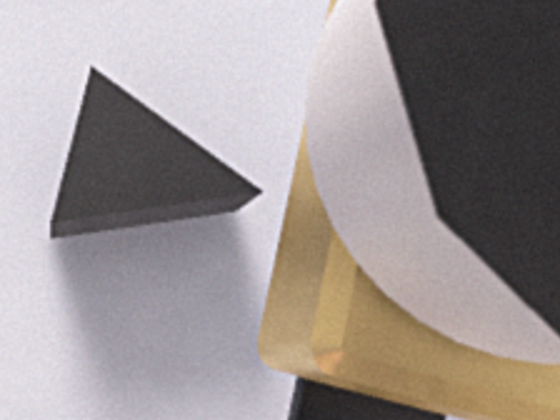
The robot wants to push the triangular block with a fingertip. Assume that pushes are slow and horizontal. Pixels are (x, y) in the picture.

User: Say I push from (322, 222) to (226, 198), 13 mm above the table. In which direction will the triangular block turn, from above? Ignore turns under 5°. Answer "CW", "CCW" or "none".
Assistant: none
